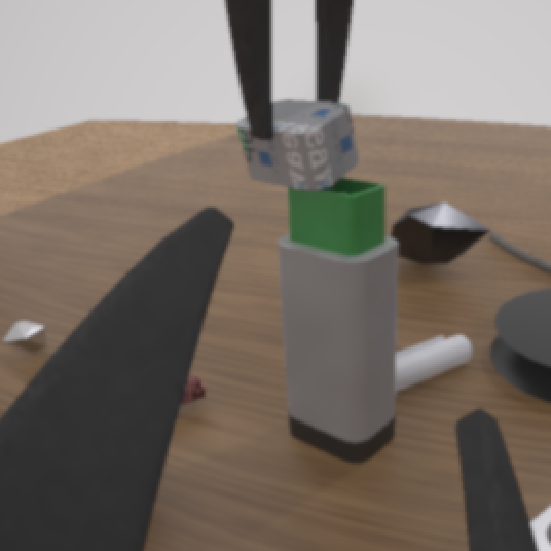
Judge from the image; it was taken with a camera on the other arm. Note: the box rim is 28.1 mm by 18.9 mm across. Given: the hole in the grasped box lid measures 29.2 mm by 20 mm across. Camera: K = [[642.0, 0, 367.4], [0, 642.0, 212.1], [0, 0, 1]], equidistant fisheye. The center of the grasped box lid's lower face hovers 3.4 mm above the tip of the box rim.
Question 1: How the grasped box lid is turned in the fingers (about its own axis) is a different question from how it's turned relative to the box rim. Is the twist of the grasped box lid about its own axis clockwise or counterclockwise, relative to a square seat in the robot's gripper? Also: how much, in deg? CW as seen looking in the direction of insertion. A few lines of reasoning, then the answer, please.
Across its leading end, its midline runs from [267, 162] to [344, 175]
Square in the fingers, that would run from [267, 162] to [344, 175]
So it's rolled about 0°
Answer: 0°
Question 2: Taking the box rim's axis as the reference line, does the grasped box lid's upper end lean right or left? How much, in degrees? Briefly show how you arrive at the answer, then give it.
Leading end at [304, 168]
10 mm back along its center line: [297, 141]
If it were straight, that would be at [303, 139]
The difference has a component of 5.2 px left
At about 3.06 px/mm, that's 5.2 / 3.06 = 1.7 mm
Its upper end leans asin(1.7 / 10) = 10° that way, so its leading end points right
Answer: 10° left
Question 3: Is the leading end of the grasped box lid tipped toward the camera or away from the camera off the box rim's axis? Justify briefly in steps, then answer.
If it were straight, the grasped box lid would be seen about 77° from end-on
It's seen about 66° from end-on
Its upper end leans 77 - 66 = 11° toward the camera, so its leading end points away from the camera
Answer: away
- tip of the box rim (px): [336, 184]
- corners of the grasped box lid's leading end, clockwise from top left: [243, 178], [289, 148], [365, 158], [321, 193]
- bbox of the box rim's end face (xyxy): [283, 173, 389, 197]
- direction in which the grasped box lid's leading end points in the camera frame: [0.16, 0.86, 0.49]
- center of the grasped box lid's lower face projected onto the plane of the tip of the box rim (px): [304, 178]
